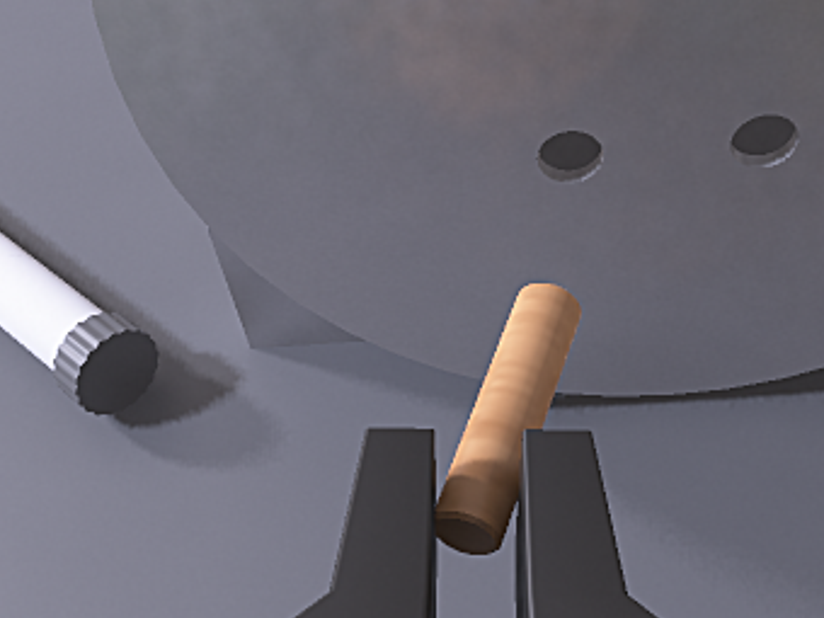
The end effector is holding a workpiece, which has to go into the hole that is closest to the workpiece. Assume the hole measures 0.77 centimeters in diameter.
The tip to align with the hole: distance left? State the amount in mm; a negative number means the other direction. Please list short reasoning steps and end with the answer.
Tip at (550, 303), hole at (570, 157)
Gap along the axis ≈ 21.7 mm
Pushed straight in, it lands at (543, 167)
Its miss has a component of 27.3 px left
Scale that way ≈ 8.64 px/mm
Offset = 27.3 / 8.64 = 3.2 mm
So: -3.2
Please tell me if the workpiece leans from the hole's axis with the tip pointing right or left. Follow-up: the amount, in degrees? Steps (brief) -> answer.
Tip at (550, 303)
20 mm back along its center line: (495, 452)
If it were straight, that would be at (558, 455)
The difference has a component of 62.8 px left
At about 10.38 px/mm, that's 62.8 / 10.38 = 6.1 mm
Its tail end leans asin(6.1 / 20) = 18° that way, so its tip points right
So: 18 deg right
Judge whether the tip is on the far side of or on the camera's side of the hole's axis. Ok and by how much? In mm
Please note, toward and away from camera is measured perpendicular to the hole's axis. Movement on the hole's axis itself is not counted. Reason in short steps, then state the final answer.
Tip at (550, 303), hole at (570, 157)
Gap along the axis ≈ 21.7 mm
Pushed straight in, it lands at (543, 167)
Its miss has a component of 8.3 px away from the camera
Scale that way ≈ 6.66 px/mm
Offset = 8.3 / 6.66 = 1.2 mm
So: 1.2 mm to the far side
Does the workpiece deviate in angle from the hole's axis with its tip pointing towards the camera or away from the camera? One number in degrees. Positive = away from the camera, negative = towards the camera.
-1
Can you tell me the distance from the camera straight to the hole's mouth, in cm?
14.9 cm
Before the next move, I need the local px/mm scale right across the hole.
8.7
